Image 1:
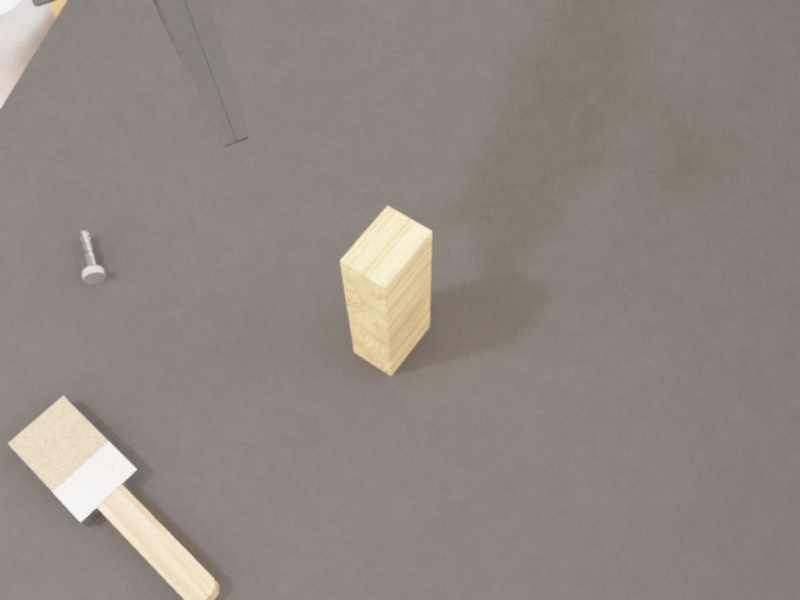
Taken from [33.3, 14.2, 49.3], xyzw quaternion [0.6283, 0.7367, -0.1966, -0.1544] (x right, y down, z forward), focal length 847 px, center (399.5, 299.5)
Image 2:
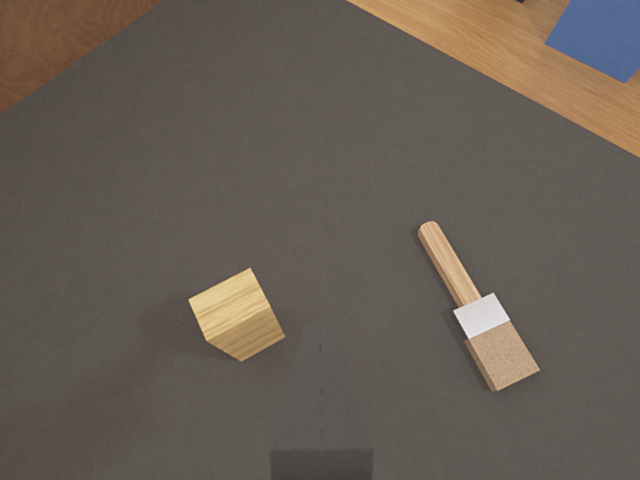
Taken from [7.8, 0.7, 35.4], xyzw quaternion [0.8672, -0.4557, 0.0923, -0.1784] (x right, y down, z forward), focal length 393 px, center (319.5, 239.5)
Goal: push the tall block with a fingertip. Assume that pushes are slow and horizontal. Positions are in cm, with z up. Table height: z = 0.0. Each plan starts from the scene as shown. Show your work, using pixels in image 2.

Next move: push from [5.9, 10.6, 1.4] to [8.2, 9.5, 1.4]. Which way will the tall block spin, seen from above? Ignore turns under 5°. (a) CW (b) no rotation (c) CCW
Center of mass: [245, 321]
Path: [211, 354] to [238, 340]
The line of the push goes through the center of mass.
That leaves almost no lever to turn it.
Answer: b

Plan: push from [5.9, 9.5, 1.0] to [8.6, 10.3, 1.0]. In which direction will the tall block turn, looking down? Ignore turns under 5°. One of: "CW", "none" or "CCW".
Center of mass: [245, 321]
Path: [221, 362] to [234, 331]
Looking along the push, its line passes 1.7 cm left of the center of mass.
Pushing on the left turns it clockwise.
Answer: CW
